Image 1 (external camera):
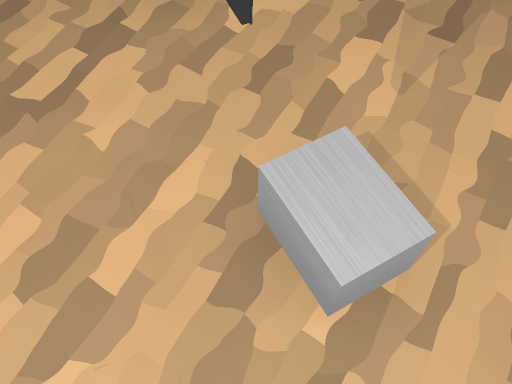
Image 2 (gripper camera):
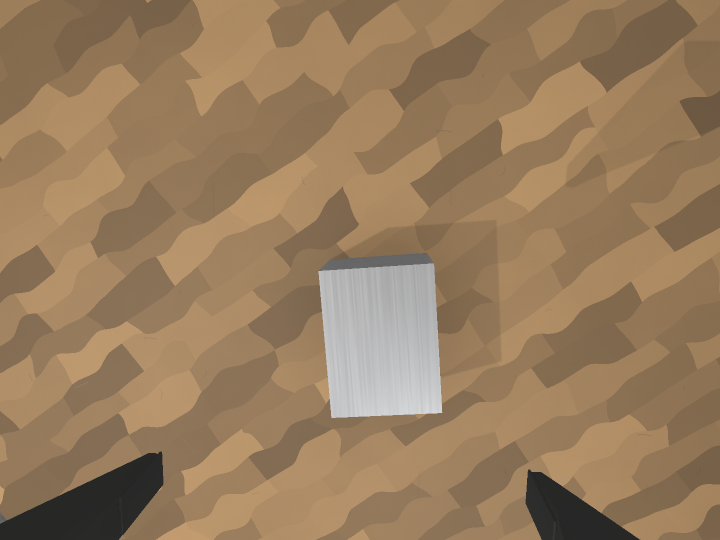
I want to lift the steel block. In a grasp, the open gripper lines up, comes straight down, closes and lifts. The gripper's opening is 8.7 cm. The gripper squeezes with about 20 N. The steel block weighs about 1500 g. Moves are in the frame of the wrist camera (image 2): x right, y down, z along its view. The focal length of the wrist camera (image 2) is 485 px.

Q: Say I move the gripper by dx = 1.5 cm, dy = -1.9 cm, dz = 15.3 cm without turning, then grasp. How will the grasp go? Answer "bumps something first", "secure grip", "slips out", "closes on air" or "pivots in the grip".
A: secure grip

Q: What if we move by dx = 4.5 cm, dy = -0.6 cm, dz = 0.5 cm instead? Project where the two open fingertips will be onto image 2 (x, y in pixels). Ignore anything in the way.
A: [349, 435] and [705, 451]

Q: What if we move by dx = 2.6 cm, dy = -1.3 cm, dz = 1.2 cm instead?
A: [278, 402] and [611, 416]
